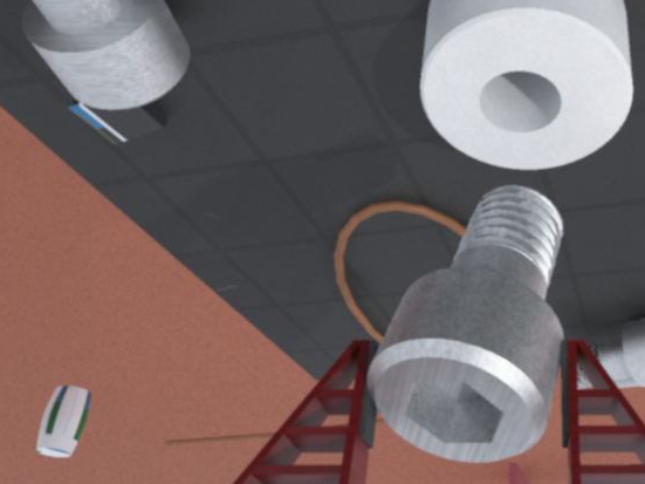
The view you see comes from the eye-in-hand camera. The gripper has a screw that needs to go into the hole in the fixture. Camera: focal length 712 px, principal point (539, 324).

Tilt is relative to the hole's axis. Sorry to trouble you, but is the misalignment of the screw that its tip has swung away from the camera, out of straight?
Yes
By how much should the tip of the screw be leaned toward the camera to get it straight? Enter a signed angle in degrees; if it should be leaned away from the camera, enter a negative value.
17.0°
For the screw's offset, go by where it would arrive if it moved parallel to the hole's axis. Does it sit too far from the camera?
No.
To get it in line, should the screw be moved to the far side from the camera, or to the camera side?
To the far side from the camera, 6.9 mm.
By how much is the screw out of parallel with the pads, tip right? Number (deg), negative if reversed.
10.6
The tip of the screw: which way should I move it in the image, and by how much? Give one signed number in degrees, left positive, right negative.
11.2°
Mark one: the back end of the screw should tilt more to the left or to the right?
right
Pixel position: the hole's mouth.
(520, 103)
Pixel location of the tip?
(519, 221)
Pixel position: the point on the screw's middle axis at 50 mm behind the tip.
(459, 395)
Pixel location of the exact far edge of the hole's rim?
(520, 132)
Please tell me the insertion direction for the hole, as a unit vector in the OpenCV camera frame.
[0.00, -0.88, 0.47]
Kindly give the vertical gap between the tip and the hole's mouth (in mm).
42.2 mm
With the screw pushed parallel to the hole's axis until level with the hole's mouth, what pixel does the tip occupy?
(521, 82)
